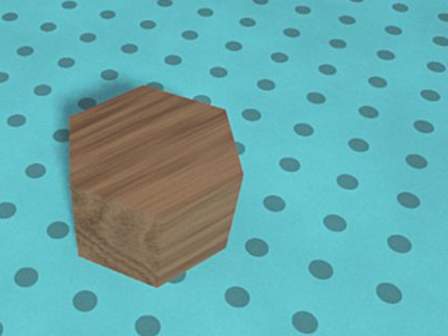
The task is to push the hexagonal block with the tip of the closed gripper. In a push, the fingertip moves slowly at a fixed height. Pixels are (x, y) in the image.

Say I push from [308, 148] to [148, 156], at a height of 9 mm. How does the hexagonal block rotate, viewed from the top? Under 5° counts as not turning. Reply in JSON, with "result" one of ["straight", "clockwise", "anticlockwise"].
{"result": "anticlockwise"}
